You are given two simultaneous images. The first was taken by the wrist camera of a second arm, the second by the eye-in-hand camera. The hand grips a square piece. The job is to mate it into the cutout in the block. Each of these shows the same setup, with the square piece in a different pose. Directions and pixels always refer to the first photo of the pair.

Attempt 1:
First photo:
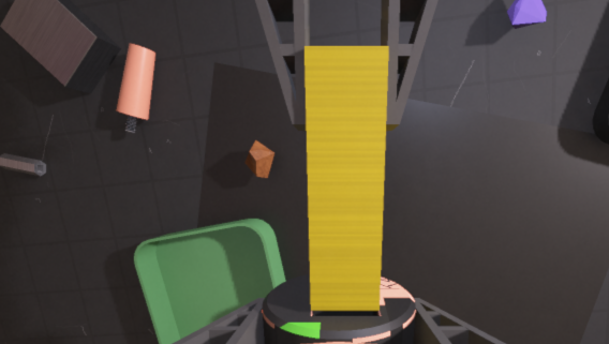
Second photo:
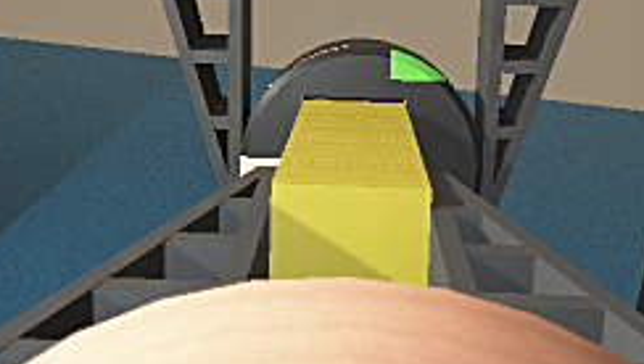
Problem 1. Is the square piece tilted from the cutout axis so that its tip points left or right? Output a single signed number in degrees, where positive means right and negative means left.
0
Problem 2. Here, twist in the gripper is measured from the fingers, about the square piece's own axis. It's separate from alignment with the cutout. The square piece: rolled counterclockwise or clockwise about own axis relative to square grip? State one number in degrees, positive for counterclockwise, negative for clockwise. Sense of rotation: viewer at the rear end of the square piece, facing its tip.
0
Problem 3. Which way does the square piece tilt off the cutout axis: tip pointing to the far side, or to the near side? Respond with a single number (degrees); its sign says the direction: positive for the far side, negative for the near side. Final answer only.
0
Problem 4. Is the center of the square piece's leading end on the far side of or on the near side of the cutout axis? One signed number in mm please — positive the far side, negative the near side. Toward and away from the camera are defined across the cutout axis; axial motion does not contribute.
0.0
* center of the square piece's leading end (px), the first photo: (344, 296)
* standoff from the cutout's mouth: 2.0 mm

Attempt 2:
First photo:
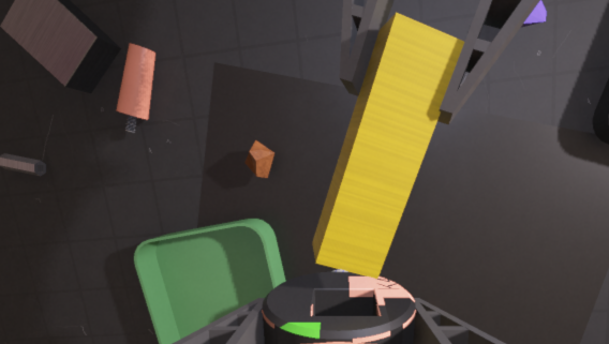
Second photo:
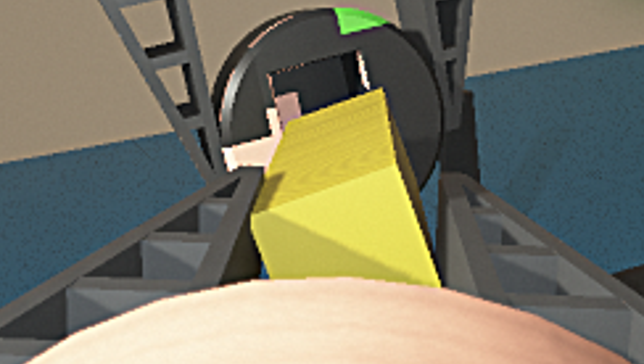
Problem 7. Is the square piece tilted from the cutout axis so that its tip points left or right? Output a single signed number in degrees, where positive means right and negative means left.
-18
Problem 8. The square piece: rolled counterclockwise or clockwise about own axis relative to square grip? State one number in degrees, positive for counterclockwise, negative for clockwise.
22
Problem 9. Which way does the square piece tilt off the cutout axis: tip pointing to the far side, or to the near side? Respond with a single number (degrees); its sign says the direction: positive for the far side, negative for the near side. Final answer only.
0
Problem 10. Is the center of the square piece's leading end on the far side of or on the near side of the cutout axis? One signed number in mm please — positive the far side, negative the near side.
9.4
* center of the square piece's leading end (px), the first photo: (342, 259)
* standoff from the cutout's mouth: 13.2 mm

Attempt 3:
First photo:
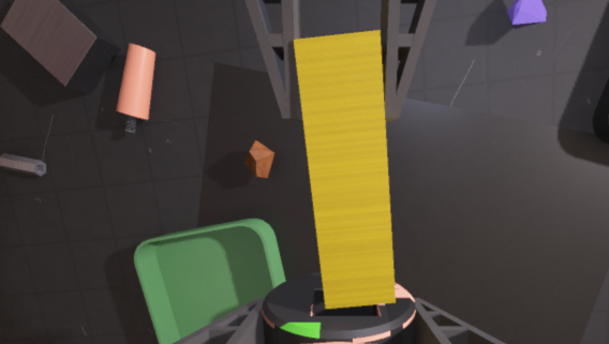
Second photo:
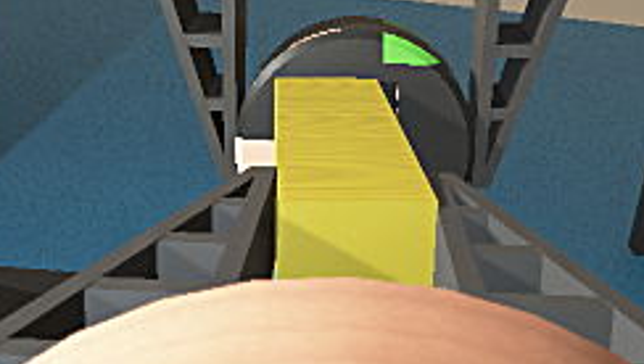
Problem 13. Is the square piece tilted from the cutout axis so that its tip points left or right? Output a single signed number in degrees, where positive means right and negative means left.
6
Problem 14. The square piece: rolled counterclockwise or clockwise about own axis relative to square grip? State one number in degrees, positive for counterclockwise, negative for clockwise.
0
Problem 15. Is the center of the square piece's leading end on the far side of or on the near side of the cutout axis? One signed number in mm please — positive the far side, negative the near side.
-2.1
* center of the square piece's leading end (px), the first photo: (358, 291)
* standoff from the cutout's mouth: 4.6 mm

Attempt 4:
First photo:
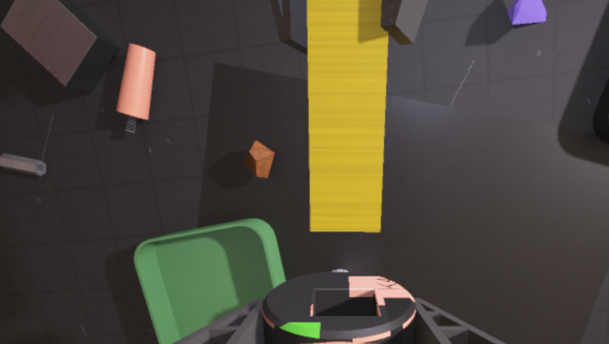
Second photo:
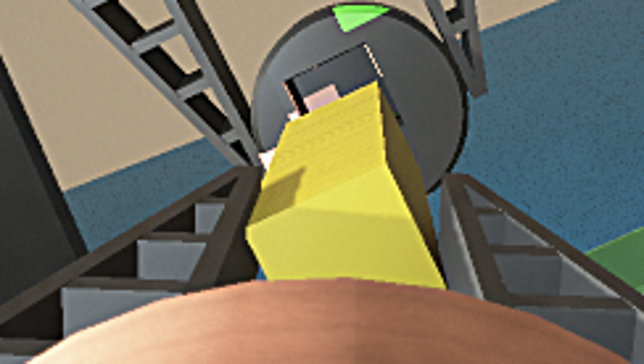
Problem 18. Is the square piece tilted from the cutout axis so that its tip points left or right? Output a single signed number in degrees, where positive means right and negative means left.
0
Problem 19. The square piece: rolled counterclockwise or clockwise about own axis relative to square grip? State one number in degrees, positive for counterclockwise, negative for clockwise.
27
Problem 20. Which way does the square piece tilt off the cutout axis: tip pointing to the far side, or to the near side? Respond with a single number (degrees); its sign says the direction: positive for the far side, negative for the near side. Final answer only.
-1
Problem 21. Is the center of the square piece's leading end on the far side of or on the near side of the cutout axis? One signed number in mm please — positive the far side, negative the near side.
6.3
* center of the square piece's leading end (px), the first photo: (345, 224)
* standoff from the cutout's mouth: 28.1 mm

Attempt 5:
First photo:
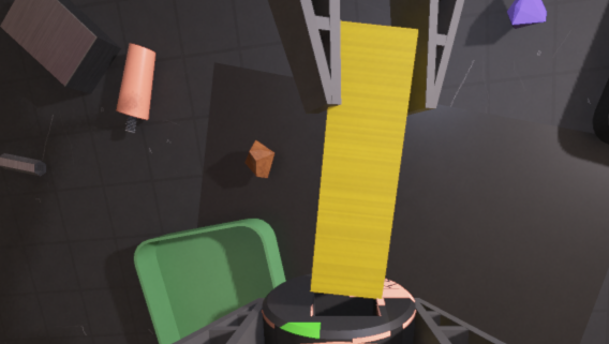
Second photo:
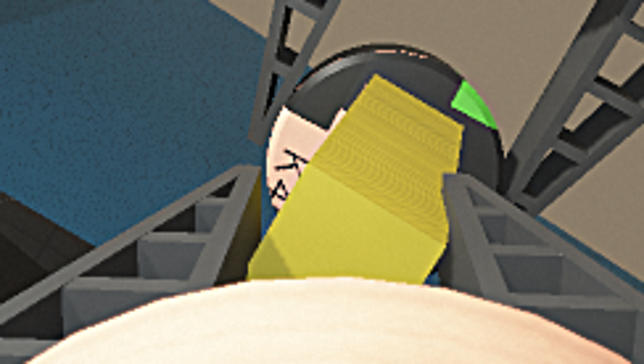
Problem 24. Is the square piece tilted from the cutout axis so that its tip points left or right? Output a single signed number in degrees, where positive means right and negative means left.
-6
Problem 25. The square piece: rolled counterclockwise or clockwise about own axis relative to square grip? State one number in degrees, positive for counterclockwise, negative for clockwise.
-28
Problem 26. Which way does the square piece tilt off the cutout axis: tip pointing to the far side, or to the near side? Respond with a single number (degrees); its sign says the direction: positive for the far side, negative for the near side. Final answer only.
-6
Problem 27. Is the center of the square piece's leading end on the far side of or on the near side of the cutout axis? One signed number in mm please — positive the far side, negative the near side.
-3.8
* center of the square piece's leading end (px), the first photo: (346, 285)
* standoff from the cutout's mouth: 7.9 mm
